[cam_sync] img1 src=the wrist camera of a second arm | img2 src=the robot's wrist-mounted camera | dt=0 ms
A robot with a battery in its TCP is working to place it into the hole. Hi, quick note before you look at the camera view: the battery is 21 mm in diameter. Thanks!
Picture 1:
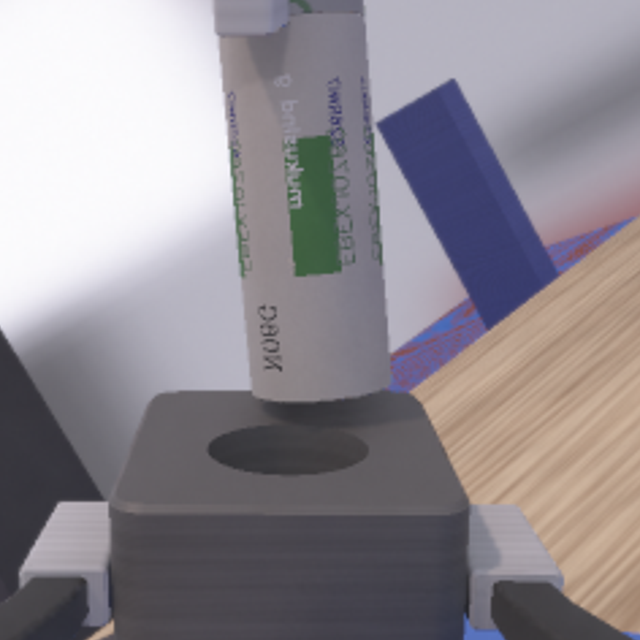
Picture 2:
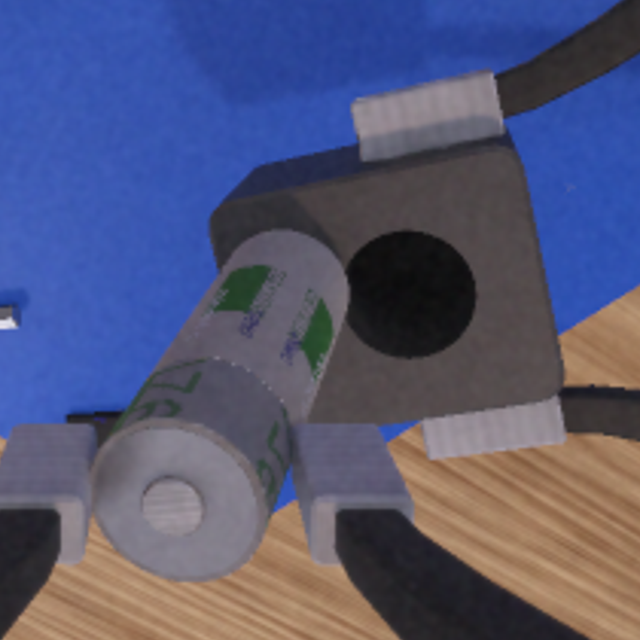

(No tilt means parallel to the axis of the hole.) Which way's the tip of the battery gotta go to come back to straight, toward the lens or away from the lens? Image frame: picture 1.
Away
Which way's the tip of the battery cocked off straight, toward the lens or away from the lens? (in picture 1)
Toward
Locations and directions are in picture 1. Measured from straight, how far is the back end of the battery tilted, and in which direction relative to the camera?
4°, away from the camera
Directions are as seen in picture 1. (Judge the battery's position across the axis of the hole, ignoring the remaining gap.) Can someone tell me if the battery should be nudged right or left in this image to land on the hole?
It should be nudged left.
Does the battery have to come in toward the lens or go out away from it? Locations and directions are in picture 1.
in
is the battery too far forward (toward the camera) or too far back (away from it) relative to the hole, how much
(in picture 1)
too far back, 19 mm
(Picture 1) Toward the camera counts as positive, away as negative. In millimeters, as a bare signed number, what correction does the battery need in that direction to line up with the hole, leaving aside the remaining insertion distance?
19
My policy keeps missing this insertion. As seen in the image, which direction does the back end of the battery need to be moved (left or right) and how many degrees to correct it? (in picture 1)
Right, 5 degrees
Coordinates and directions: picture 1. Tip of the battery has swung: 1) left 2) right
2
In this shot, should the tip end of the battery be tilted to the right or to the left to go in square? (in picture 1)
It should be tilted to the left.
